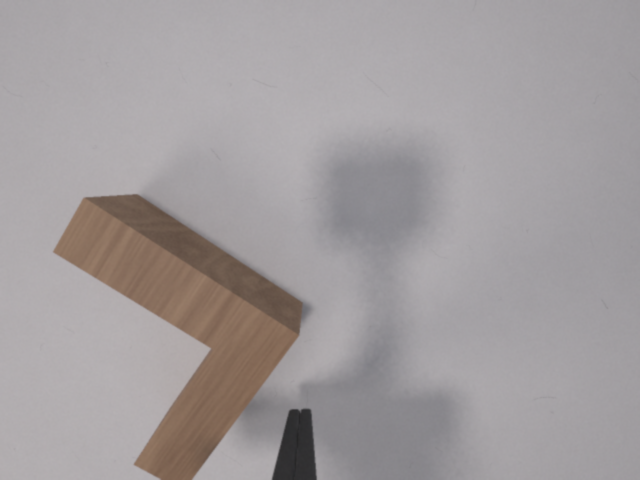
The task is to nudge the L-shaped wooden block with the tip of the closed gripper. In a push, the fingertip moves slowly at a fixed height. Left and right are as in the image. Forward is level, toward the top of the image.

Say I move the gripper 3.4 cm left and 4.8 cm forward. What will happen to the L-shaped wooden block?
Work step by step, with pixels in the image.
The push goes from (300, 421) to (218, 322).
In the image, it goes mostly up.
The center of mass is at (202, 330). Projected to the push's height, it's at (199, 334).
The push's line passes right of the center of mass.
Pushing up, right of the center of mass, turns it counterclockwise.
Answer: It slides, and turns counterclockwise by about 20° (seen from above).

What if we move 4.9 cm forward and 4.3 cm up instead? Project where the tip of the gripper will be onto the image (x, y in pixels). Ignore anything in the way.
(292, 385)
